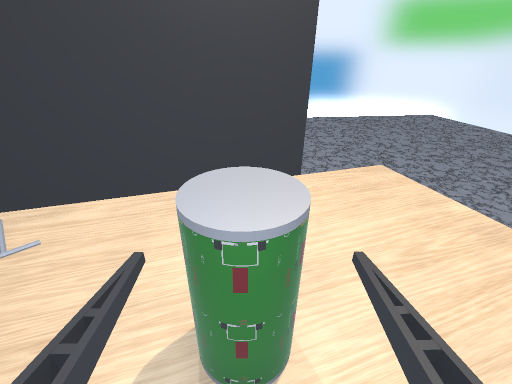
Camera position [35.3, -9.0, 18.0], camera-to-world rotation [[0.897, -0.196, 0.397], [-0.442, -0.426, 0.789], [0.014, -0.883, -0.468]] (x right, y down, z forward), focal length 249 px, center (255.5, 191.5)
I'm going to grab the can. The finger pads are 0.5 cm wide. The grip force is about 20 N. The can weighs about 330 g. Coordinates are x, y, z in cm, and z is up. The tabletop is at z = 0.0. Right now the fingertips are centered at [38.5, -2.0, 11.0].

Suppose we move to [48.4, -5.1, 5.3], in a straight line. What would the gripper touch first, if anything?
The can

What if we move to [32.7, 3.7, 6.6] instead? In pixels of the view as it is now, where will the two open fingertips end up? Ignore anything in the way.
[42, 281] and [190, 281]

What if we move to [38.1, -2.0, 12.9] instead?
[123, 219] and [355, 219]

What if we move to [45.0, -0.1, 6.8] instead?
[263, 257] and [392, 256]

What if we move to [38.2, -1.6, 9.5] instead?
[143, 279] and [334, 278]

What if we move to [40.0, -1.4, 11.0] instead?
[180, 237] and [367, 237]

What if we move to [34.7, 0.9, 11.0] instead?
[42, 240] and [238, 240]

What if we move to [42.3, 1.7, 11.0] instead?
[209, 195] and [352, 196]

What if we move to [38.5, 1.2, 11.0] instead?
[138, 215] and [305, 215]
